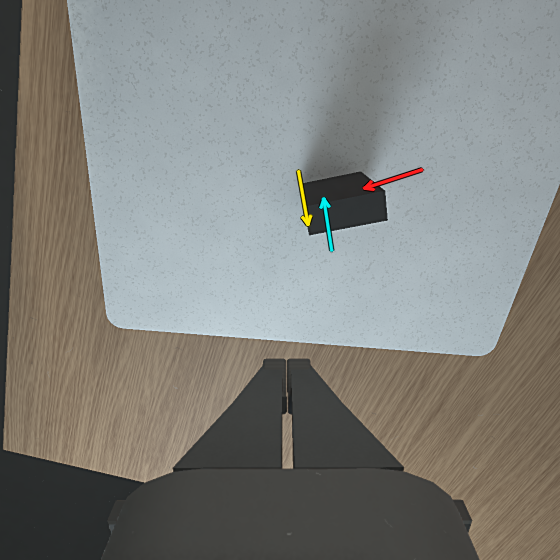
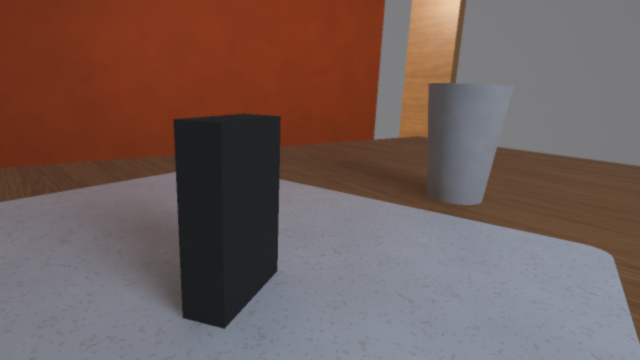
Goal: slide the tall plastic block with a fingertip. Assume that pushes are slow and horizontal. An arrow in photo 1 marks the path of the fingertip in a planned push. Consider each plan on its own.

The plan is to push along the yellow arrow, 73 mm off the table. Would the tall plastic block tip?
Yes.

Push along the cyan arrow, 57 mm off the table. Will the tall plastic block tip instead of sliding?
Yes
